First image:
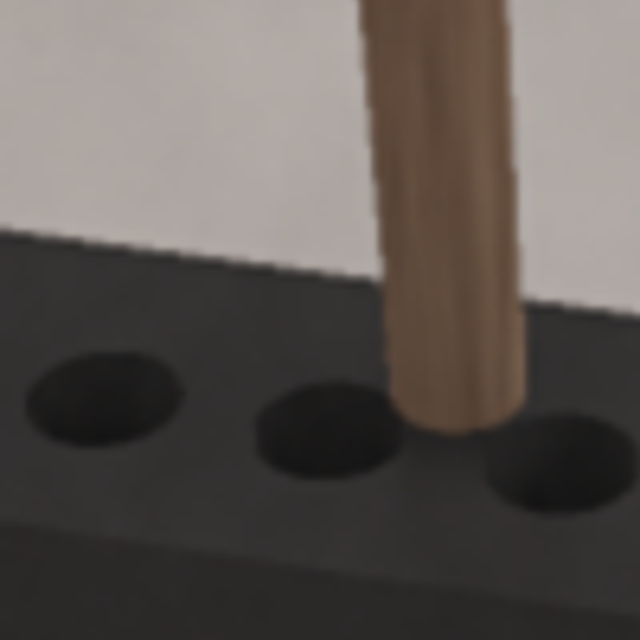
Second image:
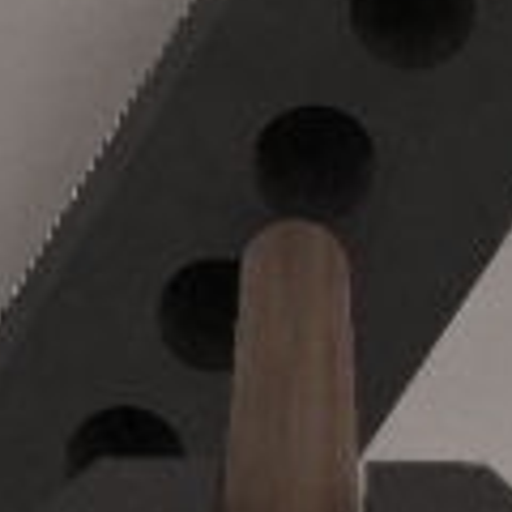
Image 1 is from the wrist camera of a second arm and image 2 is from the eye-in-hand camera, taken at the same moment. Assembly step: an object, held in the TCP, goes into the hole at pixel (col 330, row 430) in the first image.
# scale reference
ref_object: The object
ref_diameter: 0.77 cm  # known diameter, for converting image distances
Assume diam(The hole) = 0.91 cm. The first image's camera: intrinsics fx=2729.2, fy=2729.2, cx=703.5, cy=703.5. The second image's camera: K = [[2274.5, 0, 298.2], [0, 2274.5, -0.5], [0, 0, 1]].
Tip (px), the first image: (459, 400)
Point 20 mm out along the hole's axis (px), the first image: (297, 126)
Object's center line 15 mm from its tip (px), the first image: (445, 176)
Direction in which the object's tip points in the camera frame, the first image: [-0.01, 0.72, 0.70]
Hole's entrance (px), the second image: (313, 164)
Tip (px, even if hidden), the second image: (294, 266)
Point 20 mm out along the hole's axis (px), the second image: (315, 260)
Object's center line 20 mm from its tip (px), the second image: (293, 375)
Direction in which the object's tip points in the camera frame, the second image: [0.00, -0.23, 0.97]
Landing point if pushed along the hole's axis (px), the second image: (295, 260)
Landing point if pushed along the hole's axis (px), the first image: (460, 419)
